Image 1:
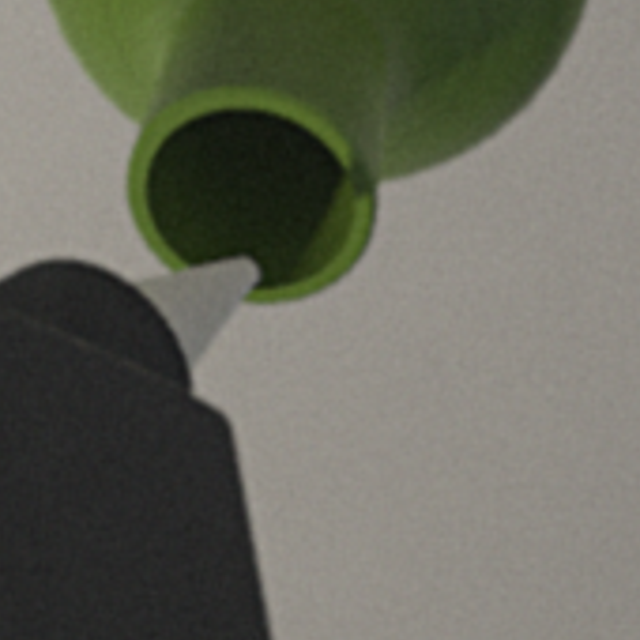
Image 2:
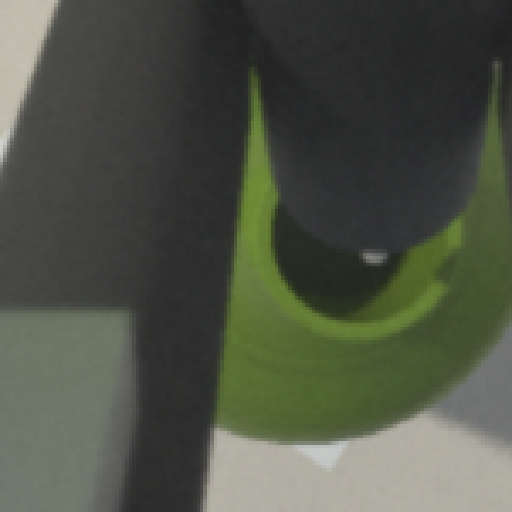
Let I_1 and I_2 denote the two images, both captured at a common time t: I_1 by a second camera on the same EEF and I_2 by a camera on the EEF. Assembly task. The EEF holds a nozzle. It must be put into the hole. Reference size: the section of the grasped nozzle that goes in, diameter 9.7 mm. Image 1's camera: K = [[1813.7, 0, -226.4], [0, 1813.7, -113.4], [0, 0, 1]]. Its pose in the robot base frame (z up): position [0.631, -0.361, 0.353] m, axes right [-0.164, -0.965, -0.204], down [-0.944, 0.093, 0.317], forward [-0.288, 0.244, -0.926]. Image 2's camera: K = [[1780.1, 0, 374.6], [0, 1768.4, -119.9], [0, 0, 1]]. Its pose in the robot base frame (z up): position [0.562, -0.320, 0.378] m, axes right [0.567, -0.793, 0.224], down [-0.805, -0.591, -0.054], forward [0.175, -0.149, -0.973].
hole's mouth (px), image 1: (248, 199)
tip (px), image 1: (245, 271)
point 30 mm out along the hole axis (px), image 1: (198, 436)
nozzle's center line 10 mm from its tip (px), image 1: (183, 312)
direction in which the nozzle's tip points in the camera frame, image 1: [0.62, -0.10, 0.78]
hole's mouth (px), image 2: (359, 232)
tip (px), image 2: (375, 251)
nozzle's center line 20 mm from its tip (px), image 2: (375, 169)
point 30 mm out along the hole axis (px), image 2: (405, 259)
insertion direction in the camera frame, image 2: [-0.11, 0.13, 0.98]
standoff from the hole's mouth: 9.5 mm
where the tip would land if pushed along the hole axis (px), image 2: (362, 243)
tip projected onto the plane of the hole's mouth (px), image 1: (258, 207)

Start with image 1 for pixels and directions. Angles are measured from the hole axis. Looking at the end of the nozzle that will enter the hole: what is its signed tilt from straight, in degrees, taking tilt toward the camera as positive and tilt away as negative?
-9°

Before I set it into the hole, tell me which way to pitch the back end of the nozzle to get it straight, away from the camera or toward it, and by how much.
Away from the camera by 9°

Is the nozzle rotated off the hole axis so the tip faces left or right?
right

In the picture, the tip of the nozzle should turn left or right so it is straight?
left

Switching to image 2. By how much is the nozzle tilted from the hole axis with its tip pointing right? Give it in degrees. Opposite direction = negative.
6

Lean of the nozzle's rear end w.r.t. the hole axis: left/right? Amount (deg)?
6° left

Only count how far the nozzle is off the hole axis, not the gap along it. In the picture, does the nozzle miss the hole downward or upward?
It misses downward in the picture.

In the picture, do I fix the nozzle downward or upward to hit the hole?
Fix it upward in the picture.
